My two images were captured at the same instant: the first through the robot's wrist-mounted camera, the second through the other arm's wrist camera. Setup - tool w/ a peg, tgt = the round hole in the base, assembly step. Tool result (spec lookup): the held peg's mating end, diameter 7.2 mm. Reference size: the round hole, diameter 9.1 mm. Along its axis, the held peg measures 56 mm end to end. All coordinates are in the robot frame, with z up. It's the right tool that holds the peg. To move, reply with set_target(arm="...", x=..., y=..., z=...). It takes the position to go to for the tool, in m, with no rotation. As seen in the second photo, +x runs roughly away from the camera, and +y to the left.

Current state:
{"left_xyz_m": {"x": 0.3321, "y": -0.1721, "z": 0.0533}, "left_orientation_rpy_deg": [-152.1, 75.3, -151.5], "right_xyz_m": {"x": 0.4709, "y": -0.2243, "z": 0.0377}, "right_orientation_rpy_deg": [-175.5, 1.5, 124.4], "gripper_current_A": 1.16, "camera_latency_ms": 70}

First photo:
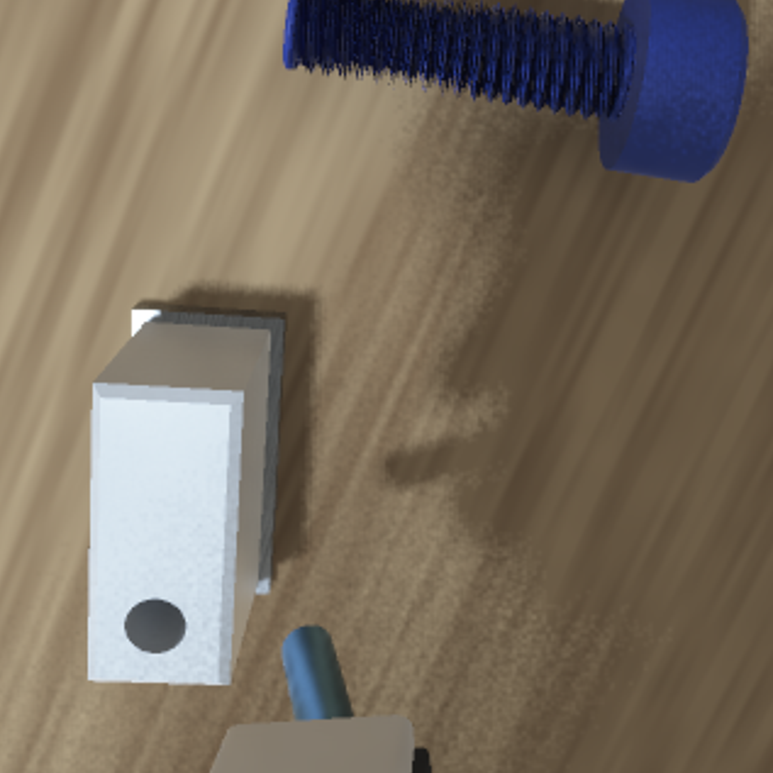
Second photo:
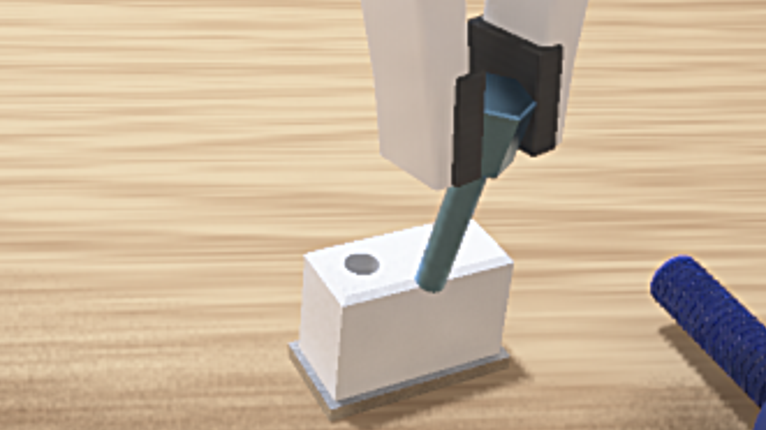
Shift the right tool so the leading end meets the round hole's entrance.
set_target(arm="right", x=0.4902, y=-0.2104, z=0.0268)

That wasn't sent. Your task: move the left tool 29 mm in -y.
set_target(arm="left", x=0.3321, y=-0.2011, z=0.0533)
